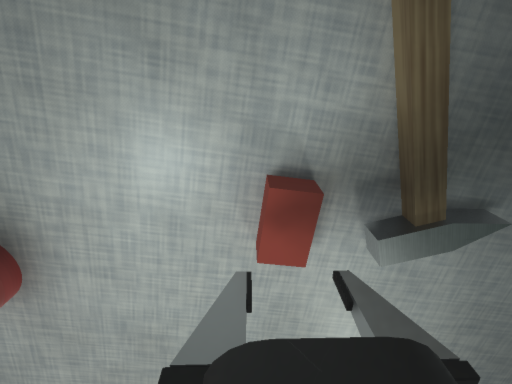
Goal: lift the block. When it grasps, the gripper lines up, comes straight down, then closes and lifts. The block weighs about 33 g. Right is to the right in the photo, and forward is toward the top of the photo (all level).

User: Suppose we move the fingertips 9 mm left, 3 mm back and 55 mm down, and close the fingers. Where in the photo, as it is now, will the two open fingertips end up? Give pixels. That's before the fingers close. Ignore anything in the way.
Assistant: (236, 223) and (294, 223)

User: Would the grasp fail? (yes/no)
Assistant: yes

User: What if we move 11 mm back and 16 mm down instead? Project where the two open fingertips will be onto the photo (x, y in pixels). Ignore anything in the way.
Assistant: (251, 270) and (321, 269)

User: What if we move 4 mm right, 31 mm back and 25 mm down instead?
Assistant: (257, 287) and (320, 286)

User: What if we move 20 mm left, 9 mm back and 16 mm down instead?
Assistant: (214, 268) and (286, 267)

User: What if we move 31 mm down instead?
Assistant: (250, 239) and (316, 239)
